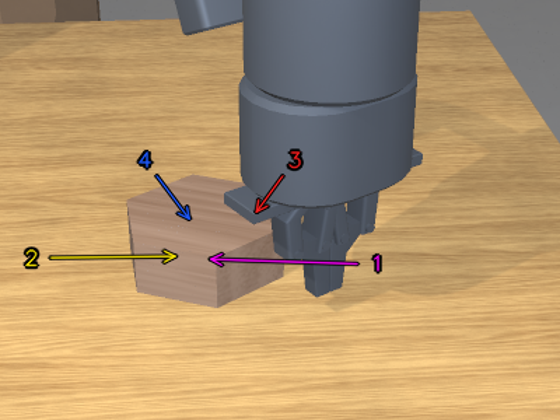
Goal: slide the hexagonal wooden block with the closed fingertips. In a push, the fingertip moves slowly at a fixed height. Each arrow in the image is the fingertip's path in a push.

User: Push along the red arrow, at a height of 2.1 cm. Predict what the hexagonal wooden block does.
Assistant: It slides, and turns clockwise by about 15° (seen from above).
